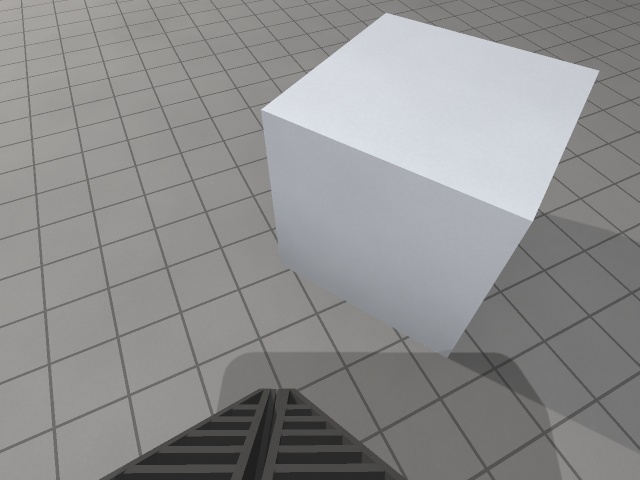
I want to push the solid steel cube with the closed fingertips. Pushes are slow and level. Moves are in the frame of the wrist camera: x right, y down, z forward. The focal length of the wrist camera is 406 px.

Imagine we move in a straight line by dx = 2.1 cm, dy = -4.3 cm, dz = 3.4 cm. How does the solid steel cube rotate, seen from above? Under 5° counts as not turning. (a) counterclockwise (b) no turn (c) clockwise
c
